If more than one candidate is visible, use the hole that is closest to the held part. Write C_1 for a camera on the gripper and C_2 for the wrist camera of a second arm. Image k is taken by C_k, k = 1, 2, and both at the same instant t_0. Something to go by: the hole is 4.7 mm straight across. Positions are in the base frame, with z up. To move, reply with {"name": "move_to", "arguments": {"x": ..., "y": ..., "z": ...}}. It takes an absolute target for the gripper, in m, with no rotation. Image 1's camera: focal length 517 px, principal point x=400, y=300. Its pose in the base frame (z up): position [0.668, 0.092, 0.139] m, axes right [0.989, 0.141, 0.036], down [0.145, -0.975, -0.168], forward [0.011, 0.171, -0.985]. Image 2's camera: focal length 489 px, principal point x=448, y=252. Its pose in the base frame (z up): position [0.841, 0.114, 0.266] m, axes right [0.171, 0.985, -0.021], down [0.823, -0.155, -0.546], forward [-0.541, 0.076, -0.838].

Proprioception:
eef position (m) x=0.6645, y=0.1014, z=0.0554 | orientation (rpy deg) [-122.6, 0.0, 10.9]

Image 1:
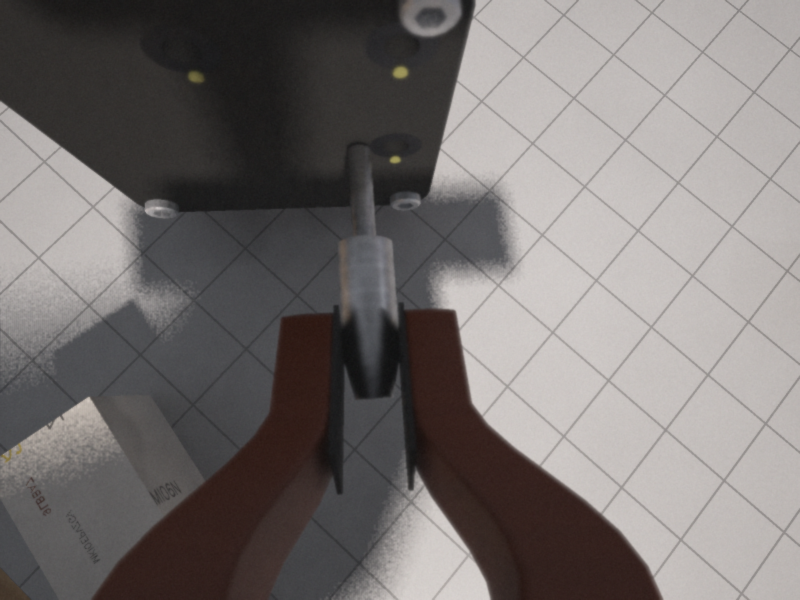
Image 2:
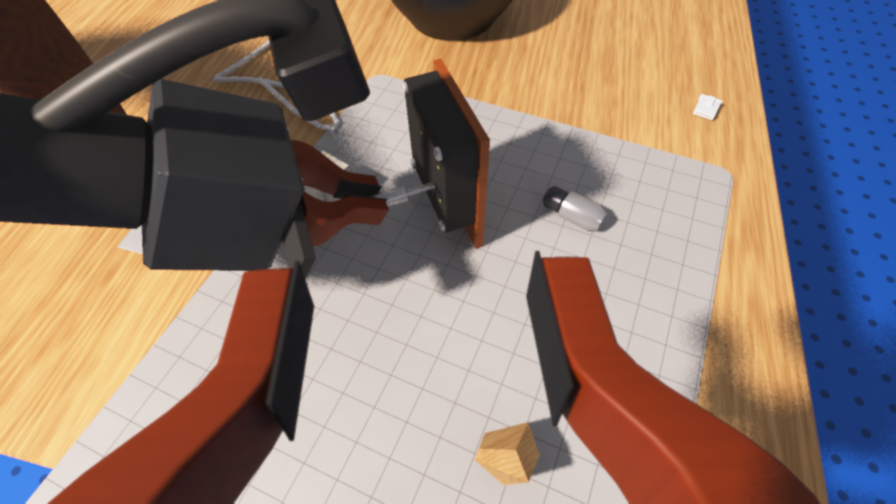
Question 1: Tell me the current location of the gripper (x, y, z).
x=0.6645, y=0.1014, z=0.0554
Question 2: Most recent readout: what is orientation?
[-122.6, 0.0, 10.9]
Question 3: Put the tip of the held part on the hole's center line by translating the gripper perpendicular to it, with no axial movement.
{"name": "move_to", "arguments": {"x": 0.6710, "y": 0.1026, "z": 0.0539}}
